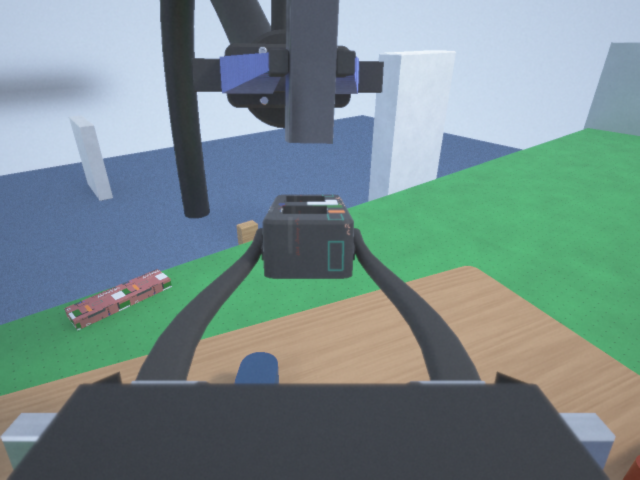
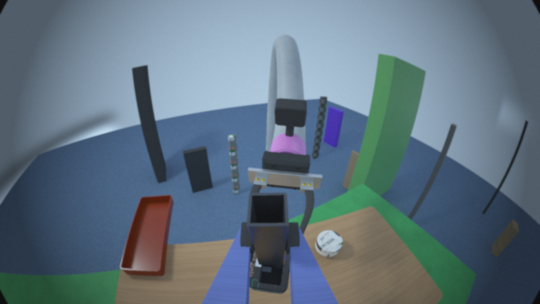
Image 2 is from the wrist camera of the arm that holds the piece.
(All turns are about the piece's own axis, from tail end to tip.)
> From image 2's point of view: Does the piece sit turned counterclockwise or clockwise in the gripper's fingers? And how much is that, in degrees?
0 degrees
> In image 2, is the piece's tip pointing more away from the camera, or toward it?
away
